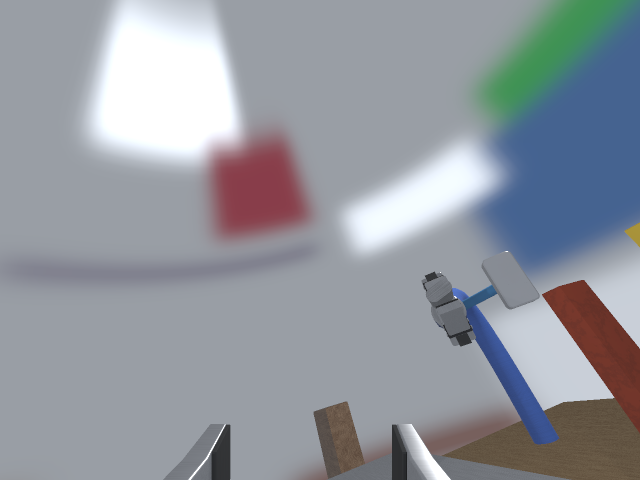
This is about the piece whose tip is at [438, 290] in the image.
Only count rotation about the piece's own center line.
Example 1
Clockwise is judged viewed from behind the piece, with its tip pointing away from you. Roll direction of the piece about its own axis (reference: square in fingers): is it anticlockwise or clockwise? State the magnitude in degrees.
Clockwise, 15 deg
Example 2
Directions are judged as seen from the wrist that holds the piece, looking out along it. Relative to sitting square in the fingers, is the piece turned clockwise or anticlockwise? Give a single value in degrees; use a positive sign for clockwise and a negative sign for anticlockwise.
15
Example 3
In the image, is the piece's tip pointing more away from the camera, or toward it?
Toward
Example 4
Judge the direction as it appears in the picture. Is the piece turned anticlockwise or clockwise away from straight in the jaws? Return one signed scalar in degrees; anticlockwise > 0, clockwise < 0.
15
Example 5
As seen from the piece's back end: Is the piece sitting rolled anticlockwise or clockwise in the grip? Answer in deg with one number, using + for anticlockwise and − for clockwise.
-15
